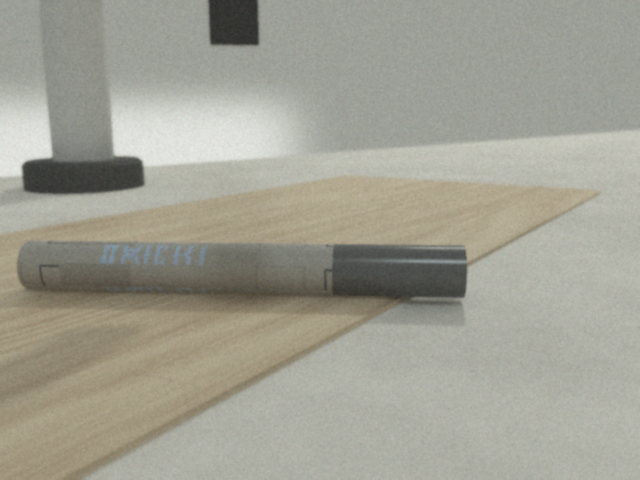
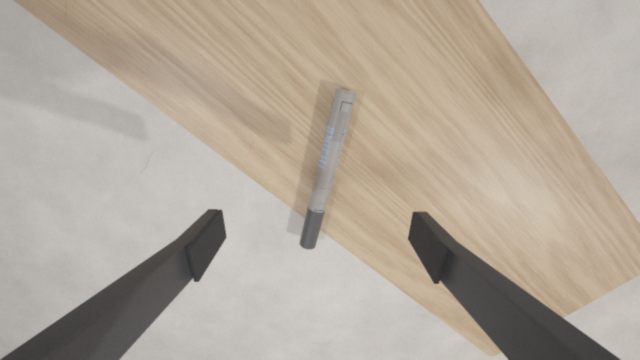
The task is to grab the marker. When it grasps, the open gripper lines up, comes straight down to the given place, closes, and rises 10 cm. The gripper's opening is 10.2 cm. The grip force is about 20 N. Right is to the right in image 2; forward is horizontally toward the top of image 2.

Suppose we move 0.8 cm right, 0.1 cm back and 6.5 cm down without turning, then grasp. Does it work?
No

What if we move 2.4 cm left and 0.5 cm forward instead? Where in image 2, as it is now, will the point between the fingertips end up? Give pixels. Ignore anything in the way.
(273, 217)

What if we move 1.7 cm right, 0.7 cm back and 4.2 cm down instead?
(341, 201)

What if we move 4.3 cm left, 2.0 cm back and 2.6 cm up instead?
(227, 289)

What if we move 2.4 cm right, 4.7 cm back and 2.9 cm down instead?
(351, 257)
